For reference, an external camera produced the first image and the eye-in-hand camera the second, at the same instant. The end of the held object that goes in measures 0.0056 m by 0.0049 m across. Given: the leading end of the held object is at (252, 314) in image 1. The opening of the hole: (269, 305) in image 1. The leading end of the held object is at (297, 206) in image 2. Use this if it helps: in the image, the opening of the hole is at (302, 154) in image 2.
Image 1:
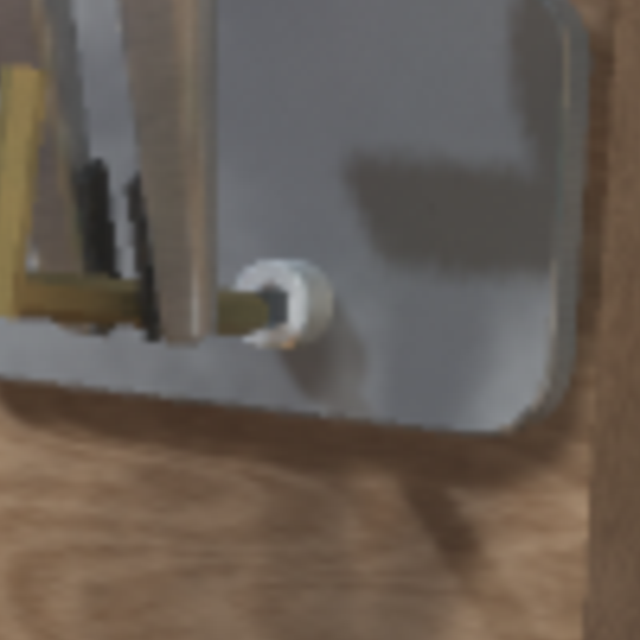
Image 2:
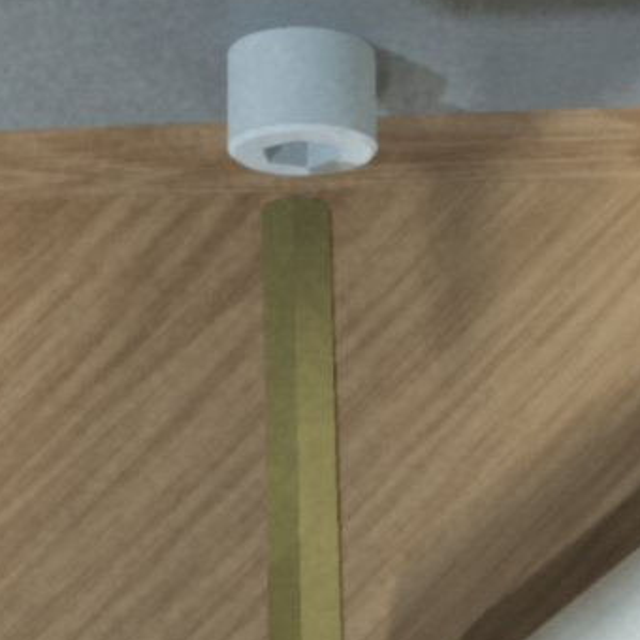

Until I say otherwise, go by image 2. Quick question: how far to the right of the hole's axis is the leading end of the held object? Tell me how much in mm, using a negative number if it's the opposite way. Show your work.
Tip at (297, 206), hole at (302, 154)
Gap along the axis ≈ 3.8 mm
Pushed straight in, it lands at (296, 158)
Its miss has a component of 6.1 px to the left
Scale that way ≈ 13.5 px/mm
Offset = 6.1 / 13.5 = 0.5 mm
So: -0.5
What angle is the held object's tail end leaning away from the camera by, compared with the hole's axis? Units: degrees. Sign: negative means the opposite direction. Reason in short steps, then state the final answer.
If it were straight, the held object would be seen about 73° from end-on
It's seen about 68° from end-on
Its tail end leans 73 - 68 = 5° nearer to the camera, so its tip points further from the camera
So: -5
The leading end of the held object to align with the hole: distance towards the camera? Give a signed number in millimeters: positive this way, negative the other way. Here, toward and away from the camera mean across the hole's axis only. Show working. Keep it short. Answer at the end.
Image 2: tip at (297, 206), hole at (302, 154)
Image 1: tip at (252, 314), hole at (269, 305)
Let g be the gap along the axis, d the offset away from image 2's camera, and s the offset to the right in image 2
s ≈ -0.4 mm
In image 2 it looks 3.9 mm out along the axis: 0.95 g + 0.32 d = 3.9
In image 1 it looks 0.8 mm across the axis (down is positive): 0.95 d + 0.31 s = 0.8
Solving: g = 3.8 mm, d = 1.0 mm
So: 1.0
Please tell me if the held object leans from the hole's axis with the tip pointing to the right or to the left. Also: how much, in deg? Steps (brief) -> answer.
Tip at (297, 206)
30 mm back along its center line: (306, 617)
If it were straight, that would be at (301, 620)
The difference has a component of 4.9 px to the right
At about 14.65 px/mm, that's 4.9 / 14.65 = 0.3 mm
Its tail end leans asin(0.3 / 30) = 1° that way, so its tip points to the left
So: Left, 1°
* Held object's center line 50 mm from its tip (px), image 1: (83, 299)
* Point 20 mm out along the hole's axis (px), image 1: (201, 313)
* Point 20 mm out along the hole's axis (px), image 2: (305, 421)
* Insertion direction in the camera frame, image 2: [-0.04, -0.97, 0.24]
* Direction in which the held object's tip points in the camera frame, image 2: [-0.06, -0.95, 0.32]
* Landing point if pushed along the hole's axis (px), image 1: (264, 312)
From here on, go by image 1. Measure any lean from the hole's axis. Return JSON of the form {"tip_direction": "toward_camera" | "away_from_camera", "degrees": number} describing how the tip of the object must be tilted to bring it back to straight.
{"tip_direction": "toward_camera", "degrees": 2}
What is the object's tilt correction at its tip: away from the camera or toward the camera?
The tip needs 2° toward the camera.
